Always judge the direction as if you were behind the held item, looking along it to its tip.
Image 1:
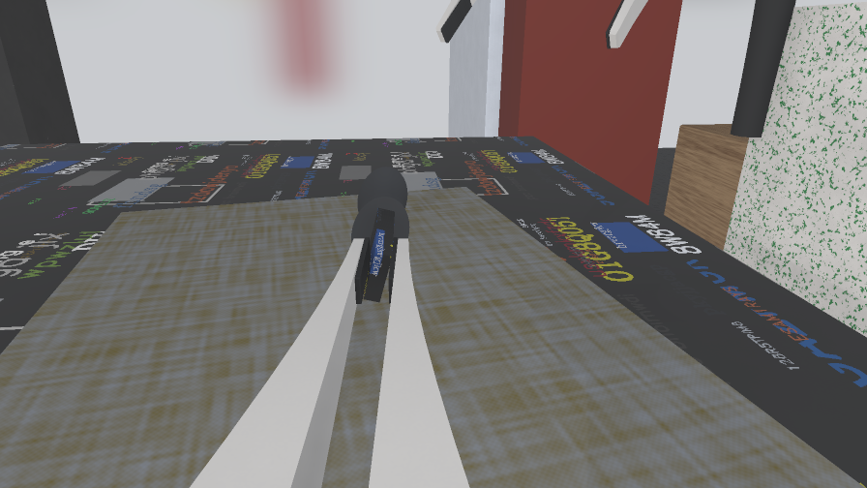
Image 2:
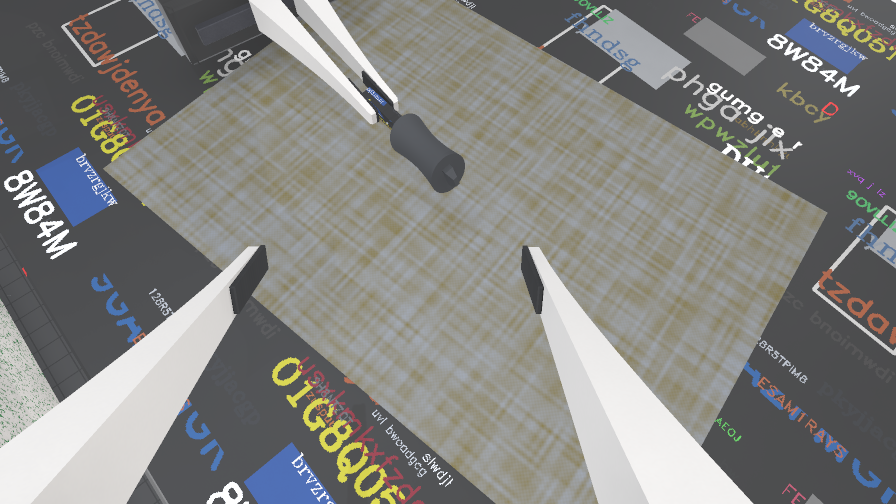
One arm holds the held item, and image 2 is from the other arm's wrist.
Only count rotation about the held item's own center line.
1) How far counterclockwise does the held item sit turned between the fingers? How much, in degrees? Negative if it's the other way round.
-15.0
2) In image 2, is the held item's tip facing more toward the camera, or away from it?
Toward
